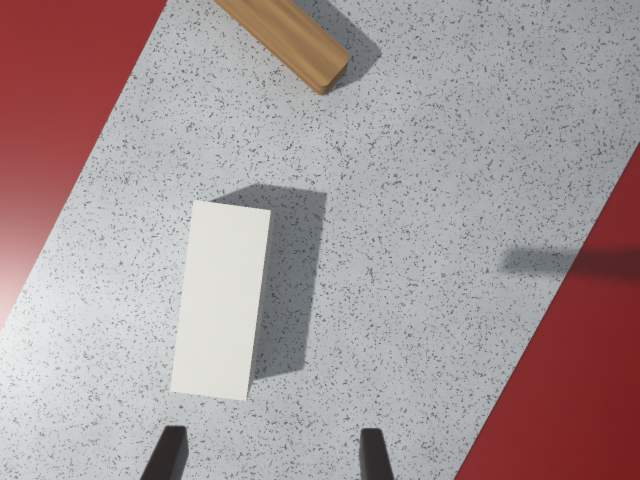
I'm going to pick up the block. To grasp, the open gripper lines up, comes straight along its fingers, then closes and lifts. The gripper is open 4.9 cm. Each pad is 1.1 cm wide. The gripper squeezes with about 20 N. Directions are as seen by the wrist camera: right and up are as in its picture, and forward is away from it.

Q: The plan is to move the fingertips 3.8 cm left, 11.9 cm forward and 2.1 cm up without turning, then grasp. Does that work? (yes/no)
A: yes

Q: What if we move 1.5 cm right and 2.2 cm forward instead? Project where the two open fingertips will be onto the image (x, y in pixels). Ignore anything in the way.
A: [250, 412] and [397, 415]

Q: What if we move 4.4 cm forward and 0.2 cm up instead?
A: [220, 387] and [349, 389]
